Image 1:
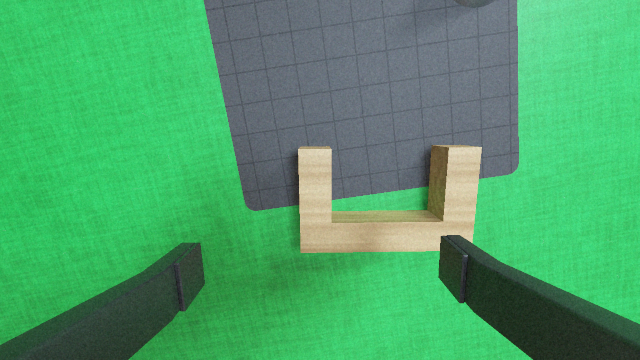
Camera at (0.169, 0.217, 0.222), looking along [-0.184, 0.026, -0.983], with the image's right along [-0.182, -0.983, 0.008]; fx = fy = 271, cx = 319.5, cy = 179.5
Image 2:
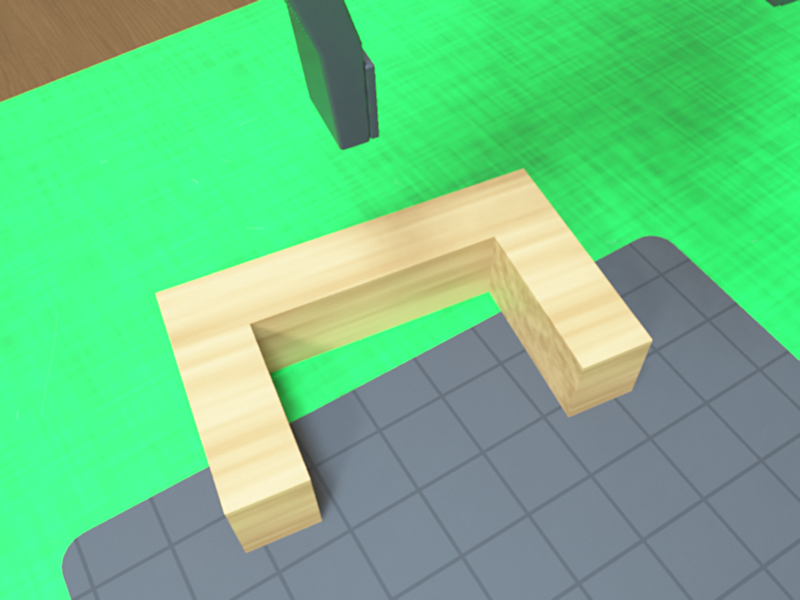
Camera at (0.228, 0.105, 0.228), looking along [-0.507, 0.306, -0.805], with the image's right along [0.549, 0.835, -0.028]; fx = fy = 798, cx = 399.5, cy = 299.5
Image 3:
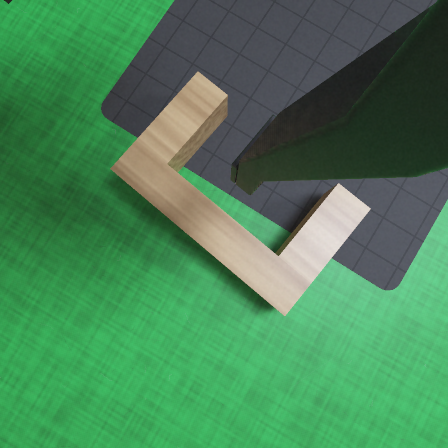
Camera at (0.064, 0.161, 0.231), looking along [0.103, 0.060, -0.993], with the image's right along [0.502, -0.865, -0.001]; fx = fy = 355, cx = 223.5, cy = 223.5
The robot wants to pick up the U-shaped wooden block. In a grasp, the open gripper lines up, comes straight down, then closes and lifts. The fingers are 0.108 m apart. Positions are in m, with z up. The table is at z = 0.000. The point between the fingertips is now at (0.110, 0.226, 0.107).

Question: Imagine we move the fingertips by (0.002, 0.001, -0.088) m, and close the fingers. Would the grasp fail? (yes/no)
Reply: no
